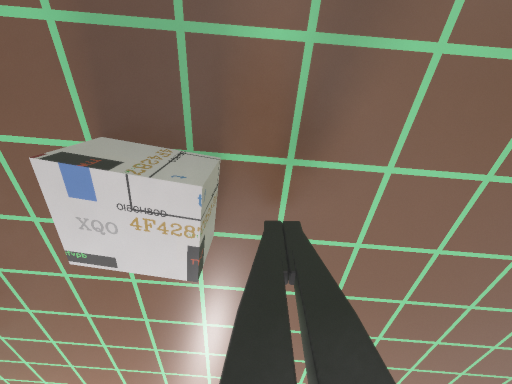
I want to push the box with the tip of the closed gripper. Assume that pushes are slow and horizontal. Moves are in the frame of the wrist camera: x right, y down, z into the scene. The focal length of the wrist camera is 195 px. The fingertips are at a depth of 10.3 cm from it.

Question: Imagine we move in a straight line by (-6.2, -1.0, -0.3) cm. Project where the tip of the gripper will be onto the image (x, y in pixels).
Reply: (161, 207)

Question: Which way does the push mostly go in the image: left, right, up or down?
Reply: left

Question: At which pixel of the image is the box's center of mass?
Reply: (148, 208)

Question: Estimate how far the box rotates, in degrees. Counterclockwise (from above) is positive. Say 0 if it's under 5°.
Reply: 0

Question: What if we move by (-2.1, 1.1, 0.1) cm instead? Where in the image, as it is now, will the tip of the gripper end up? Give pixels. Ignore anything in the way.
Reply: (242, 246)
